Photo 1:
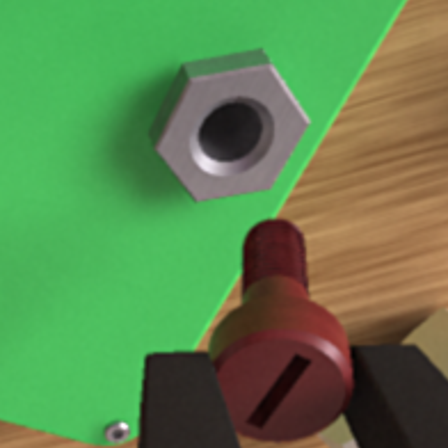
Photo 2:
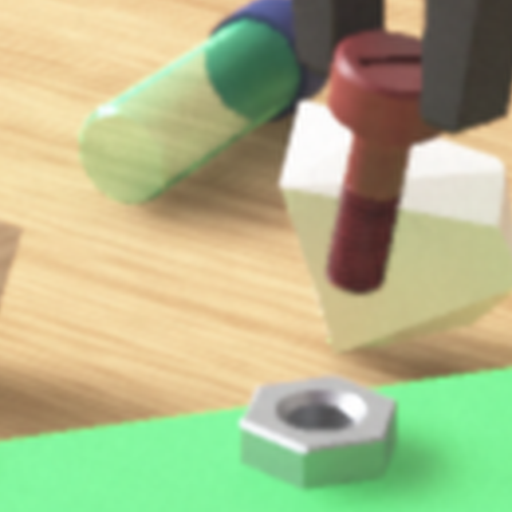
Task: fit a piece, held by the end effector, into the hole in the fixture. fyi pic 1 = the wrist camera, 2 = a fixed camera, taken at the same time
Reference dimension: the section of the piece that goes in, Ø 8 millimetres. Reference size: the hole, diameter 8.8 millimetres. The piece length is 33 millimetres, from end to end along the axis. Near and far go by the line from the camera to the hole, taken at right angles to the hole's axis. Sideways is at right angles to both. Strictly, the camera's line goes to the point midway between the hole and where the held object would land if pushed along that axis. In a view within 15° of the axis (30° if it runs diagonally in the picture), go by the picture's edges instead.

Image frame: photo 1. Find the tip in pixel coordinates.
(273, 243)
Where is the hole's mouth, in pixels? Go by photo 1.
(232, 137)
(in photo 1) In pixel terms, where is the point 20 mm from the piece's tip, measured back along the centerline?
(275, 327)
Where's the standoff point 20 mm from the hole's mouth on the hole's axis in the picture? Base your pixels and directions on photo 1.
(266, 207)
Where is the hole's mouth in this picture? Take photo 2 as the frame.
(320, 410)
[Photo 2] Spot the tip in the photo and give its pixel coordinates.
(354, 278)
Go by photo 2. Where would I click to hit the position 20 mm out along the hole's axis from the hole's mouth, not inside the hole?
(324, 267)
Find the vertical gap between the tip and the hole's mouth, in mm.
15.0
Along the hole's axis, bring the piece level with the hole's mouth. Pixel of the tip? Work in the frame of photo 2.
(351, 383)
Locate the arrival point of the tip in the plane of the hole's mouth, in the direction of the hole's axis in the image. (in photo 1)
(247, 190)
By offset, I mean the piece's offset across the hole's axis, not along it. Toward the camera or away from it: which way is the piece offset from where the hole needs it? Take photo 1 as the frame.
Away
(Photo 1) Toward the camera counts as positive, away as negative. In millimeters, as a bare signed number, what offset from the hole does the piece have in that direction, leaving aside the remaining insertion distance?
-8.6
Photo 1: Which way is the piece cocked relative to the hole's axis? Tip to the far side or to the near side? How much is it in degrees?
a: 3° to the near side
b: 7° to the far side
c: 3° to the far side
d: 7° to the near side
b
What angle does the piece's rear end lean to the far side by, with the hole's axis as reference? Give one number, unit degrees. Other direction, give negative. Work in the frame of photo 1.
-7
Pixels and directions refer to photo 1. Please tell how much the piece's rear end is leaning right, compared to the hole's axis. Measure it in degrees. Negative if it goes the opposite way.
-11
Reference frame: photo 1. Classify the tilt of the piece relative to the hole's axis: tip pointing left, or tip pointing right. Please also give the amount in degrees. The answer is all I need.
11° right
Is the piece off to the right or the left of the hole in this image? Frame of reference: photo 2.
The right
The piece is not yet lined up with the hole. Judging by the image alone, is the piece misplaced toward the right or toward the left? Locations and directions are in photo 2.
Toward the right
